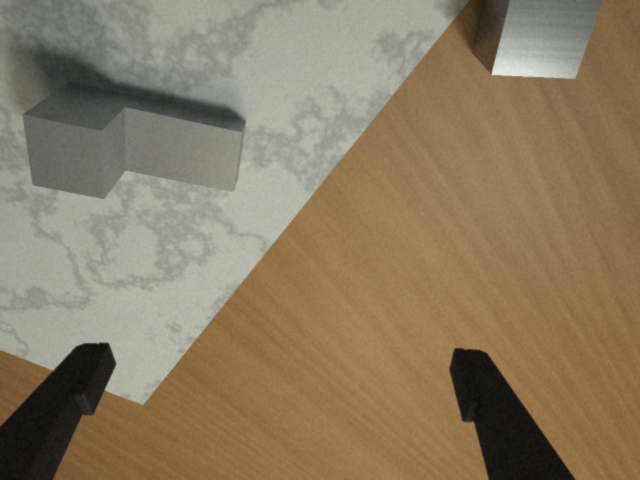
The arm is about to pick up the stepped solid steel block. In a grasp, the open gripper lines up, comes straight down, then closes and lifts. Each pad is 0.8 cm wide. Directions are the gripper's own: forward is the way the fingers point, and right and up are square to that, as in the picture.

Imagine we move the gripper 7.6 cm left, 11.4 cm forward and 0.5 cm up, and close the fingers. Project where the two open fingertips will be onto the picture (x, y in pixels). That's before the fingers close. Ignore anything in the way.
[33, 138] and [221, 140]

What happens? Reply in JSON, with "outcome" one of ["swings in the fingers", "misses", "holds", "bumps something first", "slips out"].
{"outcome": "holds"}
